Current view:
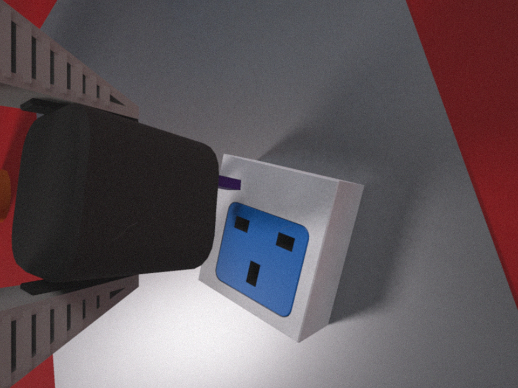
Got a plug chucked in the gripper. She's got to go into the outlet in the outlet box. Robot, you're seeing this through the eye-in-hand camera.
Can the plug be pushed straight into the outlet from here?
No. Tilt the plug's back end 4° down in the image, pivoting on its tip. Turn it 14° clockwise, as seen from its back end. Move the plug 20.1 mm down in the image and 16.3 mm towards the camera. Then push it straight in.
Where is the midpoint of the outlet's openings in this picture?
(257, 255)
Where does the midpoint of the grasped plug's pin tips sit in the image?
(214, 208)
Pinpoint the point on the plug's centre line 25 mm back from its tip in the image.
(163, 203)
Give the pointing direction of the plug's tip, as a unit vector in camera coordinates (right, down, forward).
[0.60, 0.10, 0.79]
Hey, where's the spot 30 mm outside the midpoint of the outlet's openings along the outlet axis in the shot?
(198, 265)
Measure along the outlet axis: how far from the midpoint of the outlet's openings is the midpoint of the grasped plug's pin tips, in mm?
5.9 mm
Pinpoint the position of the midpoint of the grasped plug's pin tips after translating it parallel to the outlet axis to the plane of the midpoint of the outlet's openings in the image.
(224, 208)
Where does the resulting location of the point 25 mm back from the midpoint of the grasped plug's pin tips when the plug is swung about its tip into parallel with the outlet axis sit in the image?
(162, 208)
